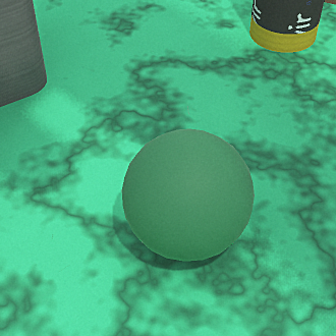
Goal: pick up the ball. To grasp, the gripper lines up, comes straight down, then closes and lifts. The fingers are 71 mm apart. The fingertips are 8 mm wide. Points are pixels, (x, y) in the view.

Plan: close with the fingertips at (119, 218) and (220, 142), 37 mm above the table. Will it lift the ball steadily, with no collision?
Yes.
